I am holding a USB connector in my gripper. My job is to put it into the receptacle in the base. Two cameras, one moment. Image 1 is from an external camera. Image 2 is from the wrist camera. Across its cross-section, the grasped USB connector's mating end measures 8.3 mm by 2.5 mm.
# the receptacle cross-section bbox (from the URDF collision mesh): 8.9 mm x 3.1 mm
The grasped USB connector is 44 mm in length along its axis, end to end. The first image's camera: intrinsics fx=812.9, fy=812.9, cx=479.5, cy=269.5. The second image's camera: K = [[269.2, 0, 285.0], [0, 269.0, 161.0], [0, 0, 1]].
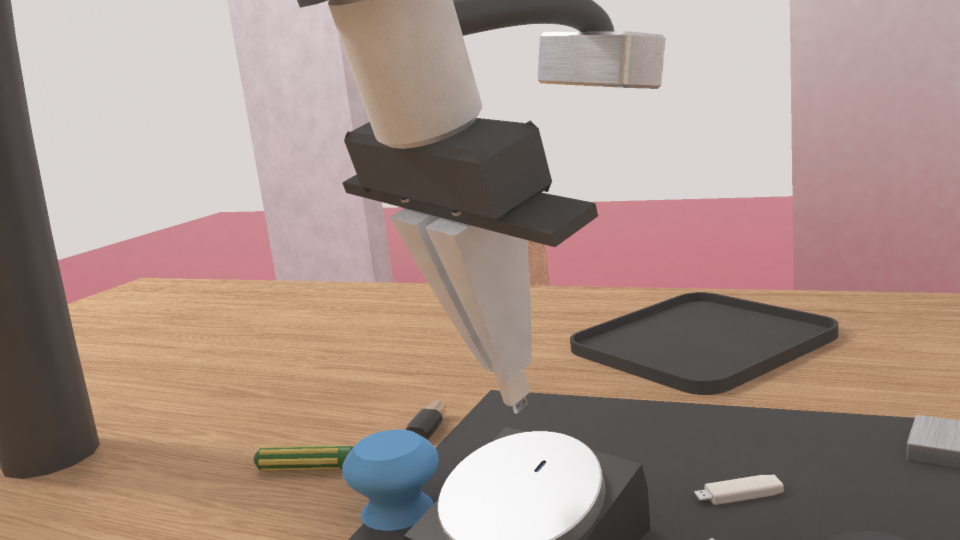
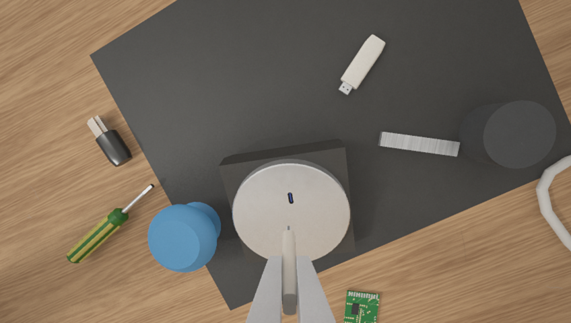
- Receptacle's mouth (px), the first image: [540, 466]
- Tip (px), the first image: [521, 408]
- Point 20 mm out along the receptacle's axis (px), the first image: [529, 434]
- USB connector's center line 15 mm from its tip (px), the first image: [513, 383]
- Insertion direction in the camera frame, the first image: [0.28, 0.86, 0.43]
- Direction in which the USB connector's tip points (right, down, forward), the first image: [0.27, 0.84, 0.47]
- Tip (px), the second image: [288, 231]
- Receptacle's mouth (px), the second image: [290, 198]
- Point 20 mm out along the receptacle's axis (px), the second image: [289, 215]
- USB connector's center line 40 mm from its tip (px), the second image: [289, 295]
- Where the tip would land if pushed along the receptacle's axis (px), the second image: [290, 198]
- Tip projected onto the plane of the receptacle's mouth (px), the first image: [539, 466]
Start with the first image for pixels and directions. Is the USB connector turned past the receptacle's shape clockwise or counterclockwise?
clockwise
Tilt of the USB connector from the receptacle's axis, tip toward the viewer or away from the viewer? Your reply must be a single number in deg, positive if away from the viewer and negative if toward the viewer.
3
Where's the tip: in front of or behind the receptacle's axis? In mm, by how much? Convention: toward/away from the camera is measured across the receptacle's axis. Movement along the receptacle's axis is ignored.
Behind, 0.2 mm
